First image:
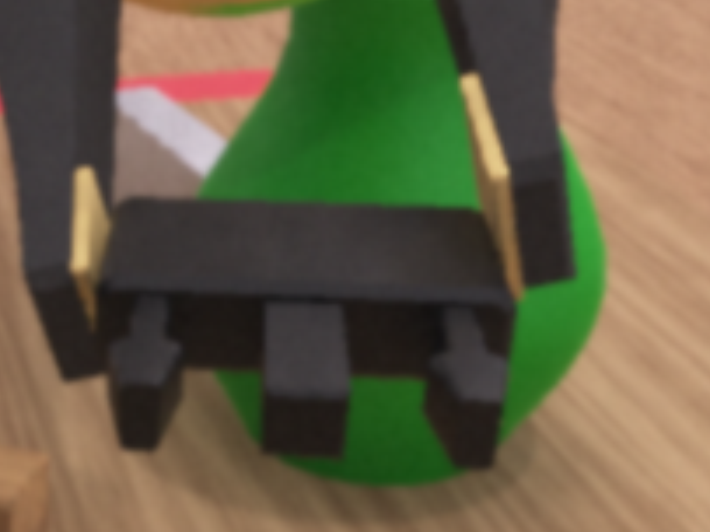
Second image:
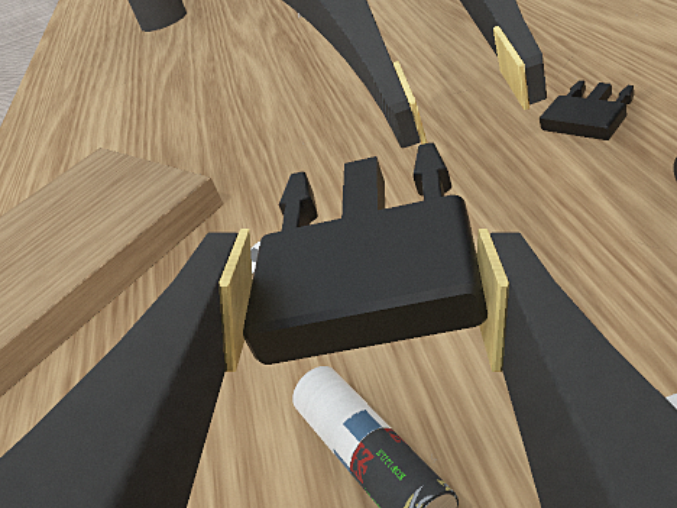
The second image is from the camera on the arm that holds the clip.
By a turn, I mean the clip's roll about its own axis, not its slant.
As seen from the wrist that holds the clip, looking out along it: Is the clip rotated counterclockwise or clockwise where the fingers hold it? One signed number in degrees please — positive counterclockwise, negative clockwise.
+15.5
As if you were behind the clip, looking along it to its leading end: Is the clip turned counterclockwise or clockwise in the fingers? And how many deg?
Counterclockwise, 15.5°
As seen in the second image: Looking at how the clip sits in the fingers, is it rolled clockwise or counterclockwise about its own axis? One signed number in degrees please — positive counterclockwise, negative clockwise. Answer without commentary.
+15.5
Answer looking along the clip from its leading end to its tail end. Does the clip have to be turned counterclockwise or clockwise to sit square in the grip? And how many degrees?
Counterclockwise, 15.5°
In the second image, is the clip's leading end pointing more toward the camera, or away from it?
Away
